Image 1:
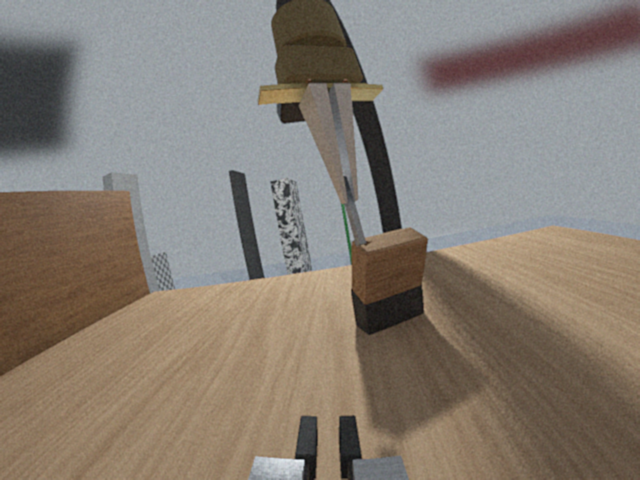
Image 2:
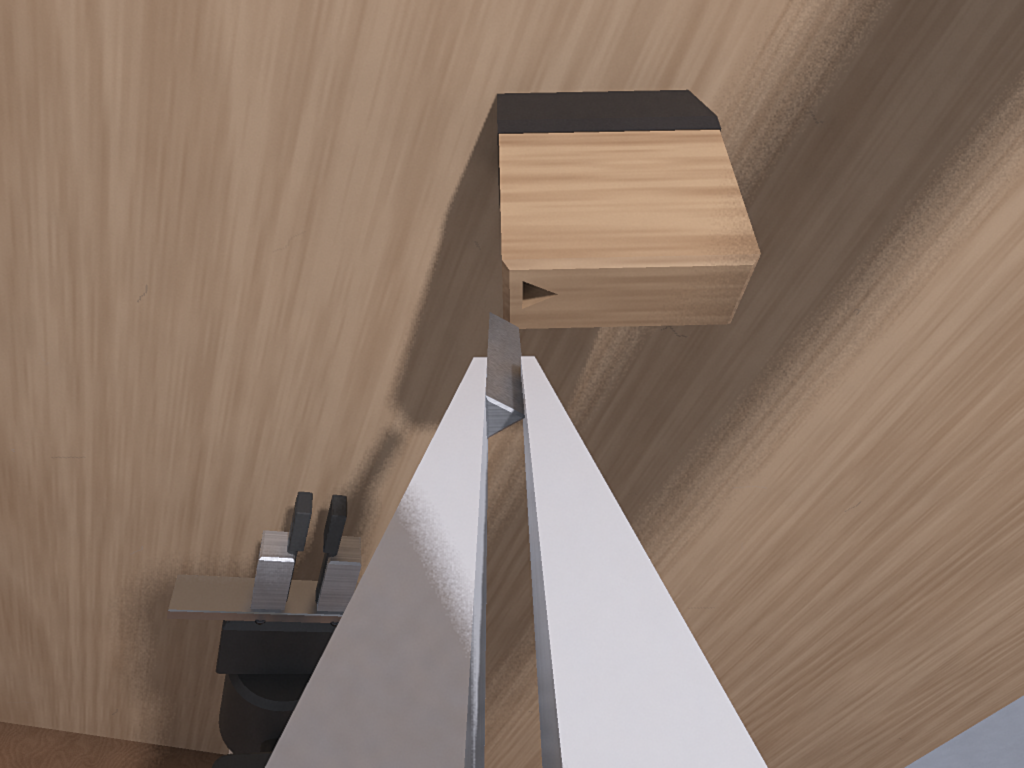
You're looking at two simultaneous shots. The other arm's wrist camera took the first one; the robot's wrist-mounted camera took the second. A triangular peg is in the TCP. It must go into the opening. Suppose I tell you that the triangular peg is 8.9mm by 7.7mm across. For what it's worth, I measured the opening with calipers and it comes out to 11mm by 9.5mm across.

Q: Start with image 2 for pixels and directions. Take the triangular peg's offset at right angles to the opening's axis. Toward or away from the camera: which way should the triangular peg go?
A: Toward the camera

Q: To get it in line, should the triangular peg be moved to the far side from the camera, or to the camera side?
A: To the camera side, 8.0 mm.

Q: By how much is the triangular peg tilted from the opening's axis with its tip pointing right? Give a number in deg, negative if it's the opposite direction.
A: -1

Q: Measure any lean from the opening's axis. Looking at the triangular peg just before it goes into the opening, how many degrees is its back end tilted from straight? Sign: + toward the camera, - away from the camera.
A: +35°
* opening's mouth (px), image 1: (366, 242)
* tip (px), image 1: (361, 245)
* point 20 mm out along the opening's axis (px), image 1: (366, 221)
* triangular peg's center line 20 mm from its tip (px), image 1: (354, 221)
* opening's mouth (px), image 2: (534, 295)
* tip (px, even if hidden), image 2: (499, 327)
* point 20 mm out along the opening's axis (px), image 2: (538, 356)
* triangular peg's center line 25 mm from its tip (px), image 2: (499, 357)
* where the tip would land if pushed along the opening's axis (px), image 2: (499, 315)
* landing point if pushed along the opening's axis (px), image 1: (360, 249)

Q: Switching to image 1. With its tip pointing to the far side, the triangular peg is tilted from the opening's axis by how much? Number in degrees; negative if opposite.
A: -31

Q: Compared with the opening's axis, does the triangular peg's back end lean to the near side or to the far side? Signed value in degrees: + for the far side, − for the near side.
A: 31

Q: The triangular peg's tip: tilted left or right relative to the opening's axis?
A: right

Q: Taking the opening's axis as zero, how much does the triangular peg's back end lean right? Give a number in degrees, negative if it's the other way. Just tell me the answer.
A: -16
